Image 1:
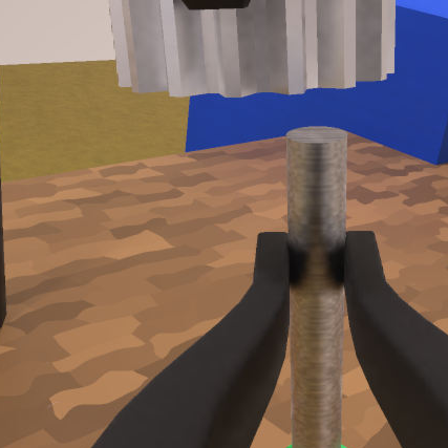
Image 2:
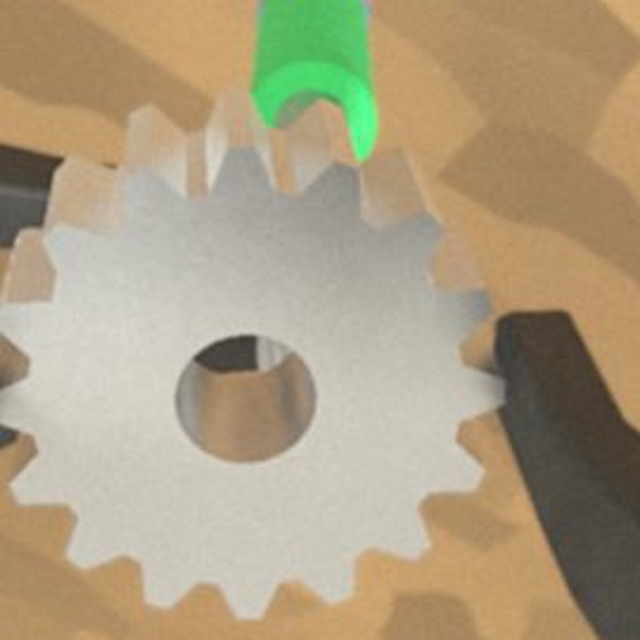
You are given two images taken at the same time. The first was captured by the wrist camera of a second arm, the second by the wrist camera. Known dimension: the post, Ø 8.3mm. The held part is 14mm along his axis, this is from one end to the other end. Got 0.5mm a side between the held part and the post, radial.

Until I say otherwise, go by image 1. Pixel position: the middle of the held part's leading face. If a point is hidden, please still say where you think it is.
[257, 75]
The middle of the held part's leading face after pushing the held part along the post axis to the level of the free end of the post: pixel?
[259, 144]
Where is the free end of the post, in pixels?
[316, 134]
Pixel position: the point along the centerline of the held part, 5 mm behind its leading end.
[254, 32]
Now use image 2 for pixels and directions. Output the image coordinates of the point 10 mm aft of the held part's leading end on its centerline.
[243, 375]
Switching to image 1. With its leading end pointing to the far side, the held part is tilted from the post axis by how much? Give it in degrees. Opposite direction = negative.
-4.2
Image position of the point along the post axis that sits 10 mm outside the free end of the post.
[316, 57]
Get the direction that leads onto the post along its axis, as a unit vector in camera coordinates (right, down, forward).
[0.02, 0.88, 0.48]
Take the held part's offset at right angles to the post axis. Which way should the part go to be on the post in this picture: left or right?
right
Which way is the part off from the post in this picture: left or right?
left
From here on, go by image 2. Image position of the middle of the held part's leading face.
[239, 318]
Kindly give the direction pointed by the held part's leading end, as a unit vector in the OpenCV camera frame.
[-0.01, -0.48, 0.88]
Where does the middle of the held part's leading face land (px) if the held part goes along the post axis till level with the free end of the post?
[243, 271]
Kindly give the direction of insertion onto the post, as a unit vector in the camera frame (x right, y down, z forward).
[0.06, -0.50, 0.86]
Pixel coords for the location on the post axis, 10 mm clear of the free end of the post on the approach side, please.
[308, 413]
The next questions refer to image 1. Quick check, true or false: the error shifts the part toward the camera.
True
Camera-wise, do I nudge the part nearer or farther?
farther
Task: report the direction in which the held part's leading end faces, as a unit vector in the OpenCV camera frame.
[0.04, 0.91, 0.42]
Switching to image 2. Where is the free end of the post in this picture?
[309, 354]
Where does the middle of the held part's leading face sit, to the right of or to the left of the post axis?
Left
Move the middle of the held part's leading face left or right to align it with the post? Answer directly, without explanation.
Right
